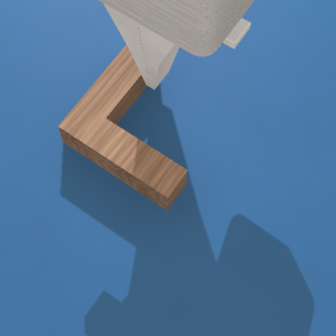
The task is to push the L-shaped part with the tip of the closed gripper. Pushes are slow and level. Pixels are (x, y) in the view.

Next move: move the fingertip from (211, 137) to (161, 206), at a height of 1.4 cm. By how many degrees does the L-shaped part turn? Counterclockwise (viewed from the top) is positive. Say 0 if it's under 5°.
-28
